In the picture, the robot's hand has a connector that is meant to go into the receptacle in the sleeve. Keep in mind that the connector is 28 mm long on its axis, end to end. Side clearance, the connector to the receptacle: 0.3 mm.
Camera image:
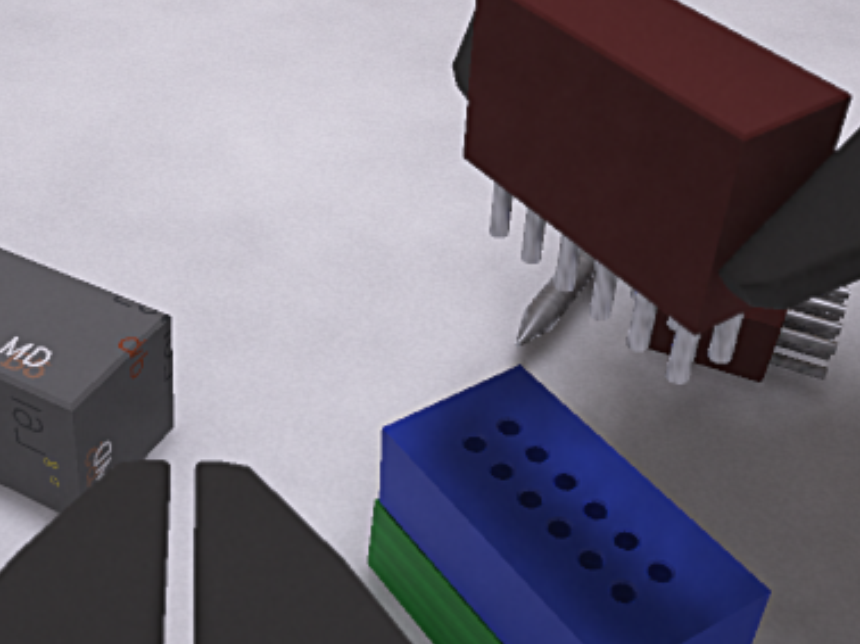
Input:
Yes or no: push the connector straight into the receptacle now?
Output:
Yes. It's lined up and straight, so push it straight in.
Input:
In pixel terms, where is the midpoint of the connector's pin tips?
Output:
[602, 290]
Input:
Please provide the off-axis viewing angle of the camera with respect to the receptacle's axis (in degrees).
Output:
42
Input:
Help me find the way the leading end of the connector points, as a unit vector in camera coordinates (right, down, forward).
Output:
[0.05, 0.75, 0.66]
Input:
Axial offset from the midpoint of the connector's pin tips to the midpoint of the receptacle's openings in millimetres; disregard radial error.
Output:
31 mm
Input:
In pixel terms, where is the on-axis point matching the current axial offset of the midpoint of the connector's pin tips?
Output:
[601, 290]
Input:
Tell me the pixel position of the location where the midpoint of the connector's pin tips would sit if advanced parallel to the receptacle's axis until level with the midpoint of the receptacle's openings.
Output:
[563, 503]
